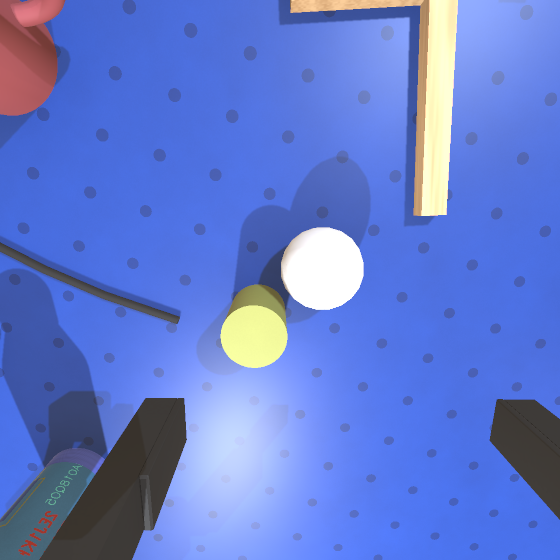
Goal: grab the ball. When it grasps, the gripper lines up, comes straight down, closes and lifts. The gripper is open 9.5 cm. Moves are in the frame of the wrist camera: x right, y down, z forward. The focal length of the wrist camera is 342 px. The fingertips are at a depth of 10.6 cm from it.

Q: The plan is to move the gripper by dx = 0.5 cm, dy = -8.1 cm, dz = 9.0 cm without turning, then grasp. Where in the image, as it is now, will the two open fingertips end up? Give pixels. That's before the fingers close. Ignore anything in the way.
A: [238, 212] and [404, 214]

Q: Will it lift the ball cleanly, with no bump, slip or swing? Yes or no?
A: No
